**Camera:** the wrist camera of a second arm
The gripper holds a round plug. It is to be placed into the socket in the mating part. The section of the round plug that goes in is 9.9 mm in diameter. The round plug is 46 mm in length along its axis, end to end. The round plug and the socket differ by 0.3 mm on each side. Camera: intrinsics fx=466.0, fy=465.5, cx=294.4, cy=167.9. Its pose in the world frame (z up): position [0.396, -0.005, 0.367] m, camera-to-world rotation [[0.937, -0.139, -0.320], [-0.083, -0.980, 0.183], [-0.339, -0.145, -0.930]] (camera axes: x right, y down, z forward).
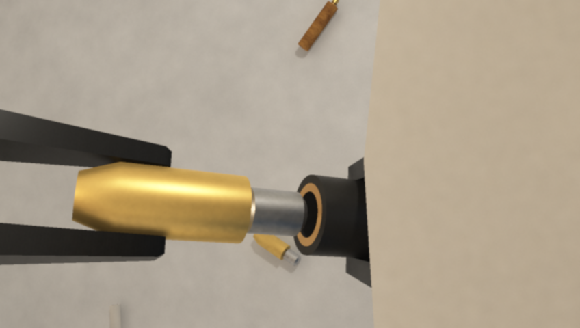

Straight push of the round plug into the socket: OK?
Yes. It's lined up and straight, so slide it straight in.
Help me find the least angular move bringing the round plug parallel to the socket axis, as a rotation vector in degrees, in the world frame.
[0, 0, 0]
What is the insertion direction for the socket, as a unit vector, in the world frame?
[0.72, -0.12, -0.68]
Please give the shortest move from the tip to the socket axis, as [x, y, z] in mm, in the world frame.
[0.0, 0.2, 0.0]
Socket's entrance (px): (307, 214)
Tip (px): (301, 214)
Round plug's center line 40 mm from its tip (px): (110, 198)
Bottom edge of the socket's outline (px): (305, 237)
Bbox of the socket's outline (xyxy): [298, 191, 318, 237]
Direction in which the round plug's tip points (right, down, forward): [0.92, 0.11, 0.38]
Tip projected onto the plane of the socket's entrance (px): (307, 215)
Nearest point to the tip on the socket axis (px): (300, 213)
